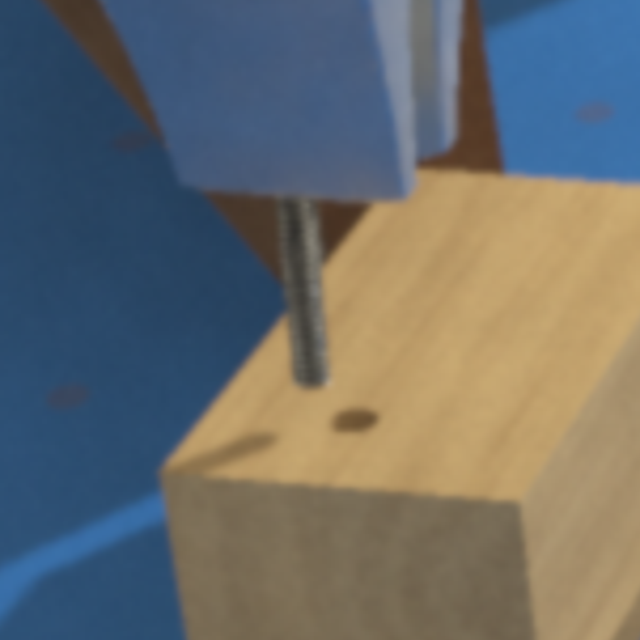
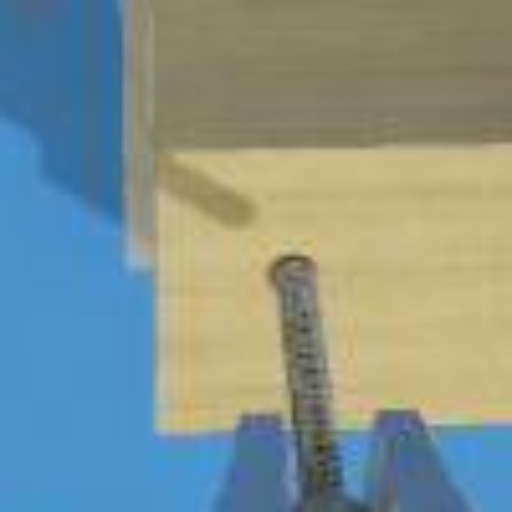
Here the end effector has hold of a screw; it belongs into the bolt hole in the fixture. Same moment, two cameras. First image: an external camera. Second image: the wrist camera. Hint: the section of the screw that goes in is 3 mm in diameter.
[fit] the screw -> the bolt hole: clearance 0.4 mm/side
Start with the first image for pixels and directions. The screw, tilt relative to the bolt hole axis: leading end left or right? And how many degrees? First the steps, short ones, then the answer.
Leading end at (311, 382)
10 mm back along its center line: (301, 265)
If it were straight, that would be at (295, 266)
The difference has a component of 6.7 px right
At about 13.53 px/mm, that's 6.7 / 13.53 = 0.5 mm
Its back end leans asin(0.5 / 10) = 3° that way, so its leading end points left
Answer: left, 3°
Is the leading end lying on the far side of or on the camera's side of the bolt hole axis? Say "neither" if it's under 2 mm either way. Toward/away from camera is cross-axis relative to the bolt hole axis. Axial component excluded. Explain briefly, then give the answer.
The first image: leading end at (311, 382), bolt hole at (353, 420)
The second image: leading end at (295, 274), bolt hole at (292, 274)
Let g be the gap along the axis, d the offset away from the first image's camera, and s the offset to the right in the first image
s ≈ -2.7 mm
In the first image it looks 3.4 mm out along the axis: 0.88 g + 0.47 d = 3.4
In the second image it looks 0.2 mm across the axis (right is positive): 0.96 d + 0.29 s = 0.2
Solving: g = 3.3 mm, d = 1.0 mm
Answer: neither
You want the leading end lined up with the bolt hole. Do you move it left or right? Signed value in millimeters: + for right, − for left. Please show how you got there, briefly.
Leading end at (311, 382), bolt hole at (353, 420)
Gap along the axis ≈ 3.3 mm
Pushed straight in, it lands at (316, 418)
Its miss has a component of 35.8 px left
Scale that way ≈ 13.25 px/mm
Offset = 35.8 / 13.25 = 2.7 mm
Answer: +2.7
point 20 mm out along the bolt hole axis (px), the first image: (321, 188)
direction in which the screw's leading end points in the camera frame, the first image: [-0.05, 0.86, 0.51]
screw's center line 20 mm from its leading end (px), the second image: (322, 497)
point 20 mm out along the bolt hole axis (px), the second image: (313, 479)
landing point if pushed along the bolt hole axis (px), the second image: (292, 244)
